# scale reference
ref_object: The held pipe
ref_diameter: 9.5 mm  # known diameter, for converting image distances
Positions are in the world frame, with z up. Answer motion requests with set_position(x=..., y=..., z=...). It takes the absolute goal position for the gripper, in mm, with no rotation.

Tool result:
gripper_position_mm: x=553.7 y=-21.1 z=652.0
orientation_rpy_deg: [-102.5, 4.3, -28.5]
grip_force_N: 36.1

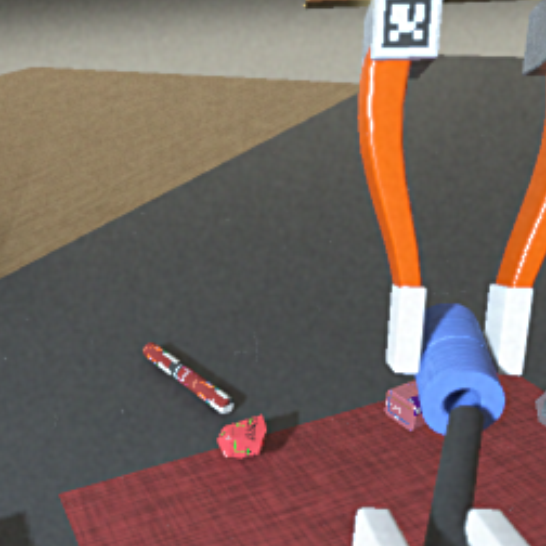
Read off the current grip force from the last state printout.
36.1 N
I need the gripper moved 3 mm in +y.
set_position(x=553.7, y=-18.1, z=652.0)
